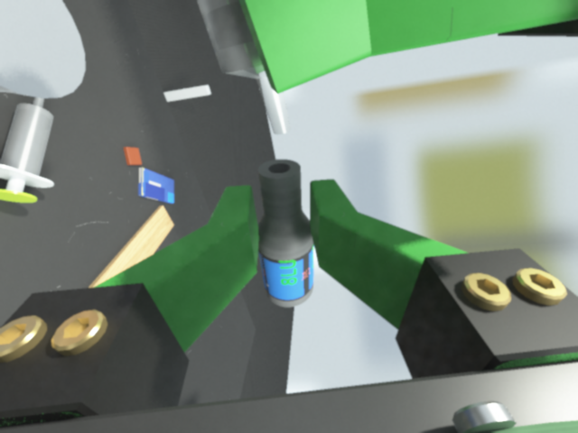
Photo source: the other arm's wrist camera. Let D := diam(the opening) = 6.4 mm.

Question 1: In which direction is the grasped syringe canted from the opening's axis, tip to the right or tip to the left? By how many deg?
10 degrees right
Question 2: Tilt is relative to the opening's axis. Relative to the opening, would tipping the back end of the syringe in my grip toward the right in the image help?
Yes
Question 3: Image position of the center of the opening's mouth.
(279, 168)
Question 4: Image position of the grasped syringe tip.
(282, 131)
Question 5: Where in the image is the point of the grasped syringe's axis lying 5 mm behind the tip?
(277, 111)
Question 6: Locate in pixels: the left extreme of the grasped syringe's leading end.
(273, 133)
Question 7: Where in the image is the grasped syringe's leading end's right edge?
(290, 129)
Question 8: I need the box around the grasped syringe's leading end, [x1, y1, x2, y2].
[273, 127, 290, 134]
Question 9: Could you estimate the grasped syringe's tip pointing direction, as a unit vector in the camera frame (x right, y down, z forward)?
[0.21, 0.78, 0.59]
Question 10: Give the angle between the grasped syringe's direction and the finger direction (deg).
83
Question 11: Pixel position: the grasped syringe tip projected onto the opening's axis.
(276, 131)
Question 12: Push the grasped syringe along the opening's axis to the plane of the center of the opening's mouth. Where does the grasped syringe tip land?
(284, 167)
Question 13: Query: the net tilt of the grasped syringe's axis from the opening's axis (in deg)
10
